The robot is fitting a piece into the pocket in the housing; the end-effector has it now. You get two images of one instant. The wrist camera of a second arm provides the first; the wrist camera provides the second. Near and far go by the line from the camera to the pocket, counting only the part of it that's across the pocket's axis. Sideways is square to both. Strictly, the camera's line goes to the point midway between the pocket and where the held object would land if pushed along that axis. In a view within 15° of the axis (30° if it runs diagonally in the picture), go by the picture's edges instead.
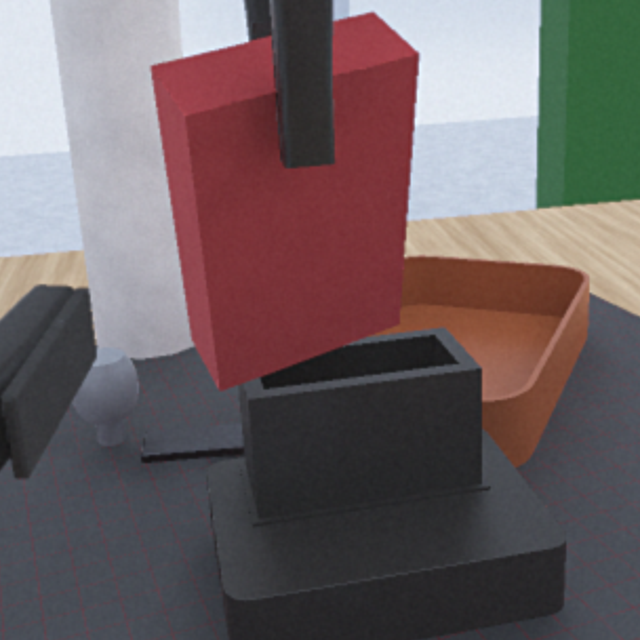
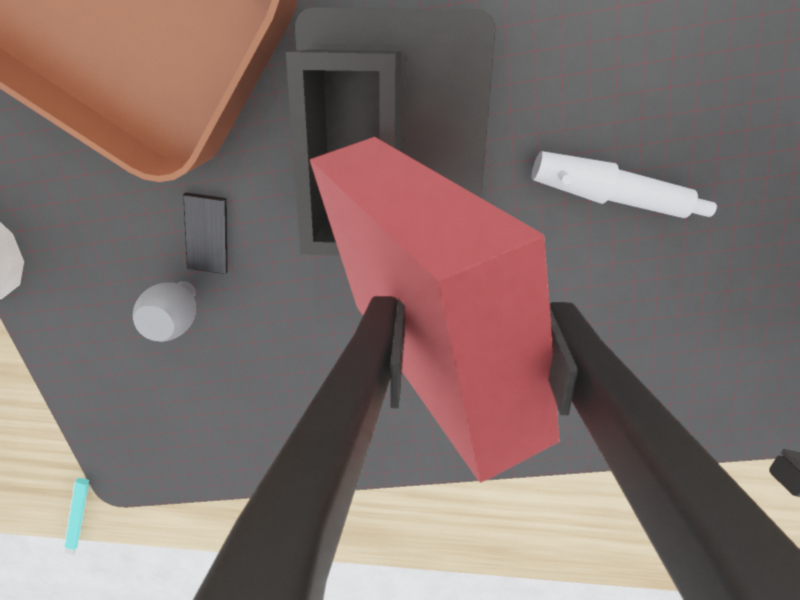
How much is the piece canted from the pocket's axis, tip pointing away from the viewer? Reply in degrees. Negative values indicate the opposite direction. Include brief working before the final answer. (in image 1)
If it were straight, the piece would be seen about 69° from end-on
It's seen about 43° from end-on
Its rear end leans 69 - 43 = 26° toward the viewer, so its tip points away from the viewer
Answer: 26

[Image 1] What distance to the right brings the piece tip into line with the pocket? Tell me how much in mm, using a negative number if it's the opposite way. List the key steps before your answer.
Tip at (296, 332), pocket at (354, 360)
Gap along the axis ≈ 14.9 mm
Pushed straight in, it lands at (299, 379)
Its miss has a component of 55.6 px to the left
Scale that way ≈ 3.33 px/mm
Offset = 55.6 / 3.33 = 16.7 mm
Answer: 16.7

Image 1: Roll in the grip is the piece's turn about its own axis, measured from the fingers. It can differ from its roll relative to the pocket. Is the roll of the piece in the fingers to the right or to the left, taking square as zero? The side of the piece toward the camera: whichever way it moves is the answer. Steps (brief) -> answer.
Across its tip, its midline runs from (205, 365) to (381, 301)
Square in the fingers, that would run from (199, 348) to (390, 317)
So it's rolled about 14° to the right
Answer: right

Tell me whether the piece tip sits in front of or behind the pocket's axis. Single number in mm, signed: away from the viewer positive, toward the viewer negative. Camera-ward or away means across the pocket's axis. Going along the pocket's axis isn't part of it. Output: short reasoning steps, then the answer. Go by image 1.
Image 1: tip at (296, 332), pocket at (354, 360)
Image 2: tip at (365, 227), pocket at (343, 162)
Let g be the gap along the axis, d the offset away from image 1's camera, and s the offset to the right in image 1
s ≈ -16.7 mm
In image 1 it looks 8.9 mm out along the axis: 0.92 g + 0.39 d + 0.01 s = 8.9
In image 2 it looks 17.8 mm across the axis (right is positive): -0.9 d - 0.43 s = 17.8
Solving: g = 14.9 mm, d = -11.8 mm
Answer: -11.8

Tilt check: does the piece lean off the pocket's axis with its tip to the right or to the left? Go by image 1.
left

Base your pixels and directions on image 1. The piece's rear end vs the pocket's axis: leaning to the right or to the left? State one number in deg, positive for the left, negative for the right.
-2

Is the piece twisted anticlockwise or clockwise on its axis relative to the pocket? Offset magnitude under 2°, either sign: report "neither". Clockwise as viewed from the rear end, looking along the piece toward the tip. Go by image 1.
anticlockwise

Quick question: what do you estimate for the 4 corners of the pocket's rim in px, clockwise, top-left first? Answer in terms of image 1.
(253, 357), (434, 334), (459, 363), (263, 389)

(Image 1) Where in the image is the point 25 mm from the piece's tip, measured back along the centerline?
(294, 268)

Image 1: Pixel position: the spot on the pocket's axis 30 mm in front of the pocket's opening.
(349, 267)

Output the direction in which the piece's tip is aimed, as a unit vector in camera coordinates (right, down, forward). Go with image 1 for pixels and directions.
[-0.01, 0.71, 0.70]

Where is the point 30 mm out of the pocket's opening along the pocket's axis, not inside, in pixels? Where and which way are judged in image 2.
(329, 184)

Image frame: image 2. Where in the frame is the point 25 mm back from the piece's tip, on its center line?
(392, 255)

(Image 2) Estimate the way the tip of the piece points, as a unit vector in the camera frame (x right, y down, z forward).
[-0.38, -0.45, 0.81]

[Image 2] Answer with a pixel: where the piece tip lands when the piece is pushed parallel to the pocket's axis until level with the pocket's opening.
(369, 214)

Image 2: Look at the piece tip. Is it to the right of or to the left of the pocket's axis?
right

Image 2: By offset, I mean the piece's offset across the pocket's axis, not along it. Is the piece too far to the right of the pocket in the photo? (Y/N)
Y
